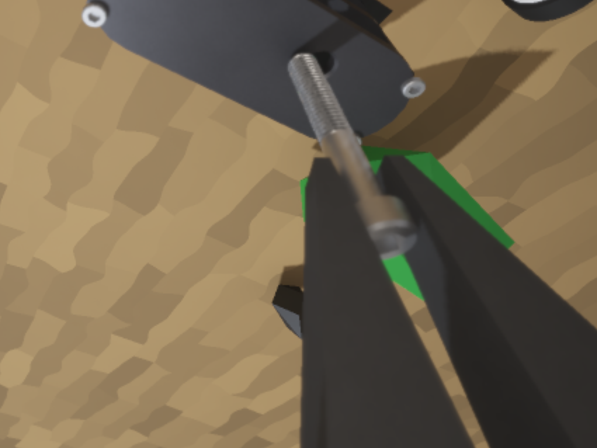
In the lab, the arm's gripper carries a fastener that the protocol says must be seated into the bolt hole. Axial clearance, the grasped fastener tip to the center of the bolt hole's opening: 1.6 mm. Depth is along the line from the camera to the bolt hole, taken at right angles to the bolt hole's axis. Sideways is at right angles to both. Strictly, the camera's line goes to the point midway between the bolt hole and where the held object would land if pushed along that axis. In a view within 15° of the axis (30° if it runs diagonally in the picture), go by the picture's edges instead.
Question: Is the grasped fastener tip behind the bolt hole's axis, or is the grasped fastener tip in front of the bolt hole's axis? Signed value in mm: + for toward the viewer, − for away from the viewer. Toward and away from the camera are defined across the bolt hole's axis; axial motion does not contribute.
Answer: 4.4
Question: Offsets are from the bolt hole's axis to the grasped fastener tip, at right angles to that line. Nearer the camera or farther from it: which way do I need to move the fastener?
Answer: Farther from it.
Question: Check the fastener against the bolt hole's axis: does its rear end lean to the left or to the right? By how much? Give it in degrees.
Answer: right, 0.6 deg
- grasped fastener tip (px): (301, 64)
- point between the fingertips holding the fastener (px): (351, 168)
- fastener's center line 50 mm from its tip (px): (374, 218)
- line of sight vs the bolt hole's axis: 39.8 deg
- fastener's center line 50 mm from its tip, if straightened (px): (369, 215)
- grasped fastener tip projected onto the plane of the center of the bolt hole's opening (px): (300, 61)
